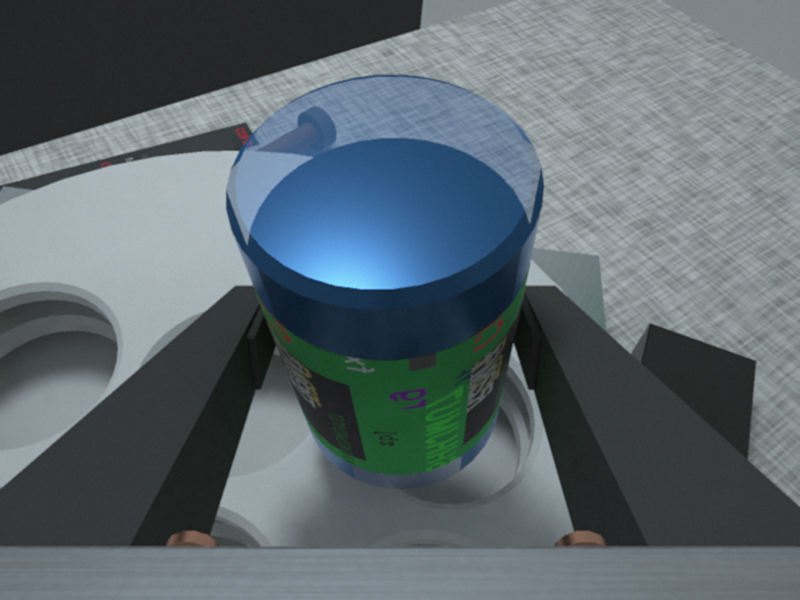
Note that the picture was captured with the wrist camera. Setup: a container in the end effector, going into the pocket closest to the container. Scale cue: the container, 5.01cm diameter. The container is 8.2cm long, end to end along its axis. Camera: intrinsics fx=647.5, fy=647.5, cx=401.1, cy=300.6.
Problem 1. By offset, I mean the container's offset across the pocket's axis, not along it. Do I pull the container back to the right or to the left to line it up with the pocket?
right
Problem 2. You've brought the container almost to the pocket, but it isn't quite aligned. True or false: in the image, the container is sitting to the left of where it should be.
True
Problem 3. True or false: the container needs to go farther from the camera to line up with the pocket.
True
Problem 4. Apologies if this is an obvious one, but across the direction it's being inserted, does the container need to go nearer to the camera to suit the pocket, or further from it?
further
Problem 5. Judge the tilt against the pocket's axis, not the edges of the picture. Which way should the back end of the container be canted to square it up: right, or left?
It should be canted right.
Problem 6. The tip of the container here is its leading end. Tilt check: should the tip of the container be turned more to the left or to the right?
left
